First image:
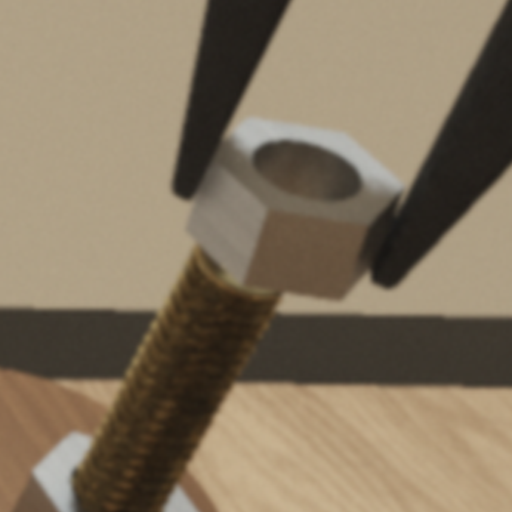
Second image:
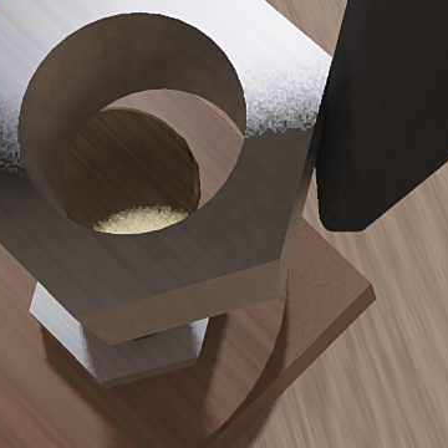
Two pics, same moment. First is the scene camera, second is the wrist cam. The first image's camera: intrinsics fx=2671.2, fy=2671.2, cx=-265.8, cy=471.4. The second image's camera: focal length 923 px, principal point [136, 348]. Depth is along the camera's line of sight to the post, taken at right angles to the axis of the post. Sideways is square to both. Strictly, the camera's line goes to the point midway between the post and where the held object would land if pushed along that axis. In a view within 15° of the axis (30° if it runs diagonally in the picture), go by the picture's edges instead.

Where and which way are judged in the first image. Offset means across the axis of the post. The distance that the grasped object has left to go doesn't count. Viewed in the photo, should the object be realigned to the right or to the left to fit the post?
Left

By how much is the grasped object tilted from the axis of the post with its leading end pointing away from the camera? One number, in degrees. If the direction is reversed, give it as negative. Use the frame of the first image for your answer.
-0.3

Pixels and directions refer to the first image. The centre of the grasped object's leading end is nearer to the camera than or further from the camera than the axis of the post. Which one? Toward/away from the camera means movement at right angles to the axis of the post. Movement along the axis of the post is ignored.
nearer

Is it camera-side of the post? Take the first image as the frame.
Yes.

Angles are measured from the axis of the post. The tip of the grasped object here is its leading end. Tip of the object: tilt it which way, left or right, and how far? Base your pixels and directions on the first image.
8.7° to the left

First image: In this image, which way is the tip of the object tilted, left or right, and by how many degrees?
Right, 8.7 degrees

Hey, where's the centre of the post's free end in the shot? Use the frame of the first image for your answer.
[243, 261]

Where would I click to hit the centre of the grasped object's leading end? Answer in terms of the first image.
[281, 246]

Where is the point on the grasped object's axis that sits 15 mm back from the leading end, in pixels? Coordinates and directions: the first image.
[300, 190]

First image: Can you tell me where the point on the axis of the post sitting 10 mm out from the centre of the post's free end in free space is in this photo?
[262, 227]

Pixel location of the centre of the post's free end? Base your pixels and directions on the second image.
[116, 184]

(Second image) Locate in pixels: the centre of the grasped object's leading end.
[156, 181]

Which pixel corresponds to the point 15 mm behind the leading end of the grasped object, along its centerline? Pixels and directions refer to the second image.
[137, 139]

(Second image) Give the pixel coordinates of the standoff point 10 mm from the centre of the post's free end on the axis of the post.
[113, 161]

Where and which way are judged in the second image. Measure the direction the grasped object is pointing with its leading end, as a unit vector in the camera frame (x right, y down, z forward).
[0.16, 0.14, 0.98]

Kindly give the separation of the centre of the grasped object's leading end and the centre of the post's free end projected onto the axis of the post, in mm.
8.8

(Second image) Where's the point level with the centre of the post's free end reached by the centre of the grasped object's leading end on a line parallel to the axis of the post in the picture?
[155, 200]

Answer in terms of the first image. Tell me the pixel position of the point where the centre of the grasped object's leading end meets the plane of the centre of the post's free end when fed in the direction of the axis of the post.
[264, 276]

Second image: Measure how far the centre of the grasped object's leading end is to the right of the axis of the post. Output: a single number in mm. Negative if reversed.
5.4

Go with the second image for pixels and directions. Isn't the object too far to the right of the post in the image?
Yes

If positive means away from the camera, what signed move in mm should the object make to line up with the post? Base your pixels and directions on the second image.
+2.4 mm

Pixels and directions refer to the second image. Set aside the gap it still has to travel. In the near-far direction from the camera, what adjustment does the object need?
Move it farther from the camera.

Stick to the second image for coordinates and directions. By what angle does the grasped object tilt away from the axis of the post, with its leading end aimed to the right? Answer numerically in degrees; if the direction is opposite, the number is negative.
8.5

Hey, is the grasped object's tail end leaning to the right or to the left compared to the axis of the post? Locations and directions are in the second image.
left
